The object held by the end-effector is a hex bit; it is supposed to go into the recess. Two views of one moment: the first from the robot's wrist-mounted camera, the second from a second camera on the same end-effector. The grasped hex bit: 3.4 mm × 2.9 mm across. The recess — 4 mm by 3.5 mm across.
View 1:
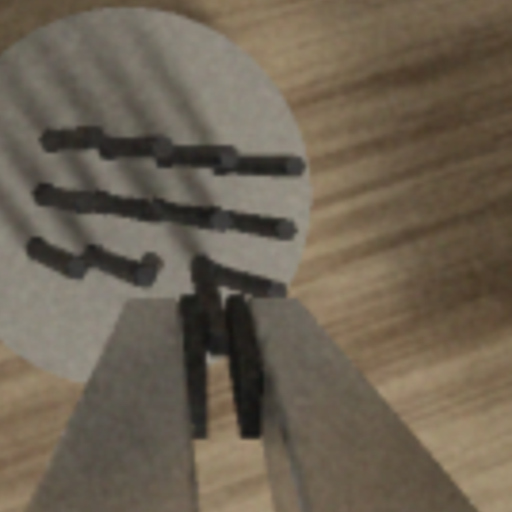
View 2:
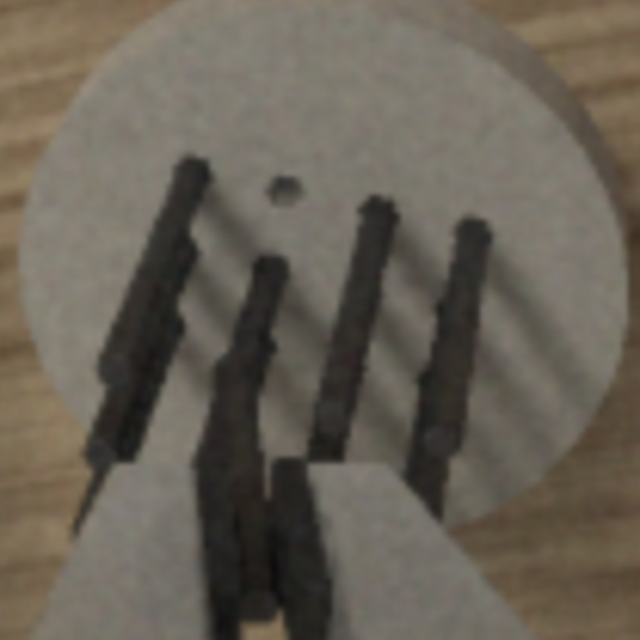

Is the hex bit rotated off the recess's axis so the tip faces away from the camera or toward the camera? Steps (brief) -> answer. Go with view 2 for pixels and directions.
Tip at [231, 368]
30 mm back along its center line: [249, 524]
If it were straight, that would be at [169, 565]
The difference has a component of 56.9 px toward the camera
At about 11.02 px/mm, that's 56.9 / 11.02 = 5.2 mm
Its back end leans asin(5.2 / 30) = 10° that way, so its tip points away from the camera
=> Away
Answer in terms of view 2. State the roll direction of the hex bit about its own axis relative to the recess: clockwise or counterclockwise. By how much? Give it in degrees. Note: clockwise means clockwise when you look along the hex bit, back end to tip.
Unclear from this view: probably between 24° clockwise and 18° counterclockwise. A closer look or another angle would help.
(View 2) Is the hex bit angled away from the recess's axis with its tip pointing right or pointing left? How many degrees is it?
9° left
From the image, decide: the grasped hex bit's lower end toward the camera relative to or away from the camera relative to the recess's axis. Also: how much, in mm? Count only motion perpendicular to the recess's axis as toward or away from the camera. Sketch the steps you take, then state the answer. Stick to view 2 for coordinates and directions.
View 2: tip at [231, 368], recess at [286, 194]
View 1: tip at [200, 264], recess at [151, 263]
Let g be the gap along the axis, d the offset away from view 2's camera, and s the offset to the right in view 2
s ≈ 0.0 mm
In view 2 it looks 15.5 mm out along the axis: 0.45 g + 0.89 d = 15.5
In view 1 it looks -2.2 mm across the axis (down is positive): -0.99 d + 0.11 s = -2.2
Solving: g = 30.0 mm, d = 2.2 mm
=> 2.2 mm away
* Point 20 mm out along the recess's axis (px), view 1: [179, 273]
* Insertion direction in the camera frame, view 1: [-0.17, -0.12, 0.98]
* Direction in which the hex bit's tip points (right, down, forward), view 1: [0.02, -0.25, 0.97]
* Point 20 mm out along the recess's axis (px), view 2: [256, 290]
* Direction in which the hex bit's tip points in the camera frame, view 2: [0.02, -0.44, 0.90]
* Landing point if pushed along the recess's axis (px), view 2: [280, 213]
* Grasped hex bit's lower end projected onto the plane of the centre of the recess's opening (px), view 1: [154, 250]
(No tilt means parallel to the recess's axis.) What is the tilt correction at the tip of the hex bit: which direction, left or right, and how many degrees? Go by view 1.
Left, 11°
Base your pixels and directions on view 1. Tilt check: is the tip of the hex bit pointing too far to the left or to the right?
right
